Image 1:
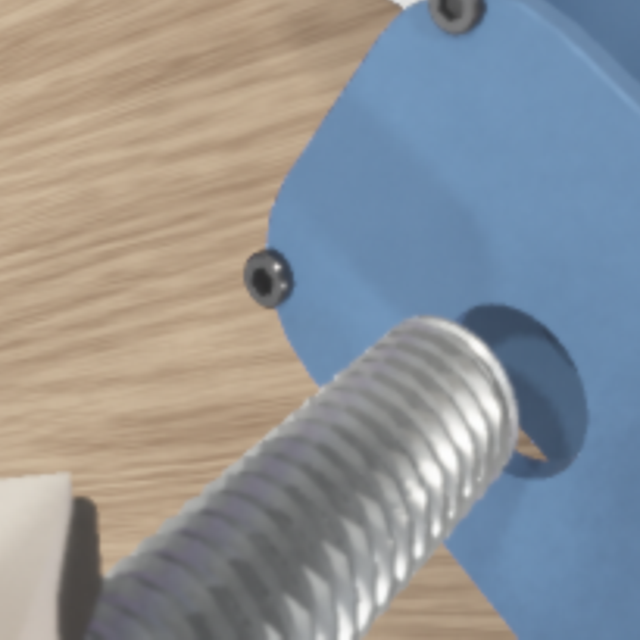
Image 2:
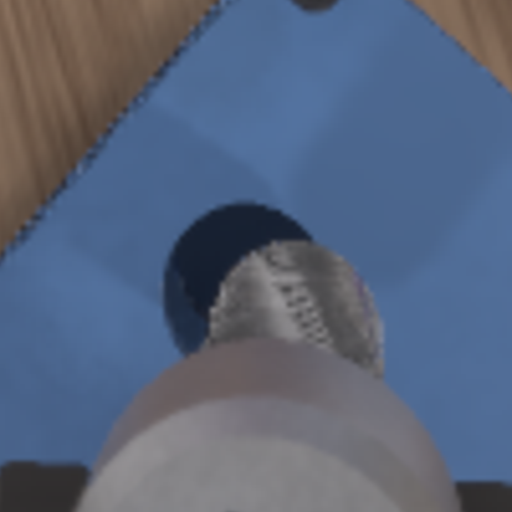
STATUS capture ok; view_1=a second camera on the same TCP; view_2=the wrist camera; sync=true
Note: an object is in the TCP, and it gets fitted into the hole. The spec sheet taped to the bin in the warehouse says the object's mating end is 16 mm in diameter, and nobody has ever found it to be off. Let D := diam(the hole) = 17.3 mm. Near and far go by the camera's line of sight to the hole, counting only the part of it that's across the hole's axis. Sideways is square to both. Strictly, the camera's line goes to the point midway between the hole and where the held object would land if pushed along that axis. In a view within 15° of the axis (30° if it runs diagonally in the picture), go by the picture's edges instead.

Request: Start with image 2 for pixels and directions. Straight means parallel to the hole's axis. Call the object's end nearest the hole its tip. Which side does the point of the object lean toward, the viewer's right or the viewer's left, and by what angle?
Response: The viewer's right, 2.6°
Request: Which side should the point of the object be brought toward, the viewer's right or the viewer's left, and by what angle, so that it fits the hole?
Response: The viewer's left, 2.6°
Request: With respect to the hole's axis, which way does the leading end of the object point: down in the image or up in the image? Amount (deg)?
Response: up, 1.0°
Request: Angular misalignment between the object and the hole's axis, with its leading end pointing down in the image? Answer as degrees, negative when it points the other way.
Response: -1.0
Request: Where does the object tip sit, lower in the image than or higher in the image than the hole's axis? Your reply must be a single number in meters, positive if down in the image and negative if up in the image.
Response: 0.0003
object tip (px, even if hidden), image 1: (448, 395)
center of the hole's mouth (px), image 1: (510, 390)
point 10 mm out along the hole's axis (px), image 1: (458, 440)
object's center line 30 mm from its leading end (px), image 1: (241, 603)
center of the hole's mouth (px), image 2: (246, 295)
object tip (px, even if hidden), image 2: (296, 327)
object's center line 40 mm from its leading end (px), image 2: (280, 478)
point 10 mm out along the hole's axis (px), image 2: (245, 319)
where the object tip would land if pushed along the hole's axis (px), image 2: (295, 299)
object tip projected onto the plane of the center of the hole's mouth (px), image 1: (508, 342)
